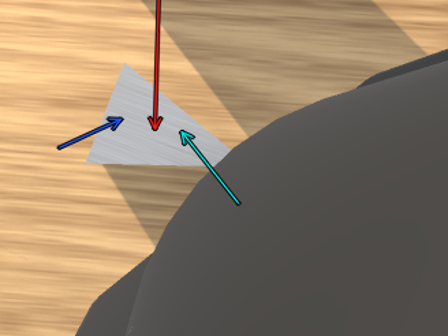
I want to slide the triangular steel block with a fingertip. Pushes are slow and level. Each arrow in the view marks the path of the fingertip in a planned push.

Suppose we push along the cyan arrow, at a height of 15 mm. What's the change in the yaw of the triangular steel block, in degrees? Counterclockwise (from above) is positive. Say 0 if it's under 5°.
40
